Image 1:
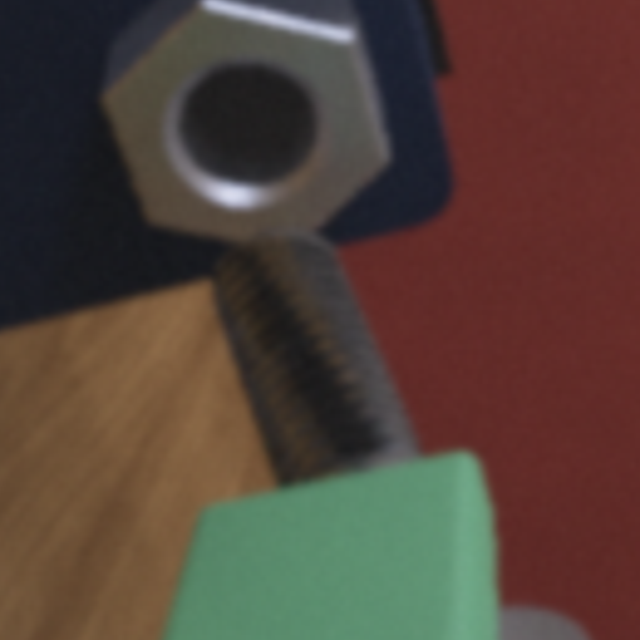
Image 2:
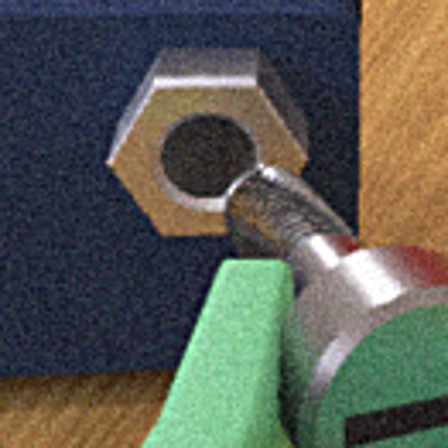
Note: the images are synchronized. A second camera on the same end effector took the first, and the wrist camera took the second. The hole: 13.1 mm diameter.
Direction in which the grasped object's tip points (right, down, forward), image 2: [-0.40, -0.18, 0.90]
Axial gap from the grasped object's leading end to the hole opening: 12.6 mm
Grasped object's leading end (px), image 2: (266, 207)
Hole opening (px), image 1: (248, 132)
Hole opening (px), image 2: (208, 162)
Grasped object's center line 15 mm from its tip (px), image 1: (320, 394)
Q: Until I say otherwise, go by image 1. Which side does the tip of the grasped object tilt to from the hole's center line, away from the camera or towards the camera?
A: Towards
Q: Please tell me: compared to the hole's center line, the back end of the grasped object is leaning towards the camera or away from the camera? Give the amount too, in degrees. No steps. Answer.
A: Away, 11.9 degrees
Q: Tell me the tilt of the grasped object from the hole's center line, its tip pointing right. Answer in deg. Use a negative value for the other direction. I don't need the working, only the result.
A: -14.8
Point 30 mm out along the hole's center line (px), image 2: (191, 285)
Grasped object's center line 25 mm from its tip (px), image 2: (321, 276)
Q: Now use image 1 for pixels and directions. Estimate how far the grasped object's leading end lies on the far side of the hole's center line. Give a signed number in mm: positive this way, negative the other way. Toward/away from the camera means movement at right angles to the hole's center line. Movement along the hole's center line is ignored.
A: 7.9
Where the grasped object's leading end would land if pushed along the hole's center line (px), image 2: (268, 160)
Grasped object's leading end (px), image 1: (273, 275)
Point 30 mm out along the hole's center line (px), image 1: (244, 304)
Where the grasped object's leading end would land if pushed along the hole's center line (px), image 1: (273, 206)
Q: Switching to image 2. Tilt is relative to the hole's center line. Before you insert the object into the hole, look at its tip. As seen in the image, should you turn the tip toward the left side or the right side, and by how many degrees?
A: The right side, 14.2 degrees
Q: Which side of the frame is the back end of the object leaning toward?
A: Right
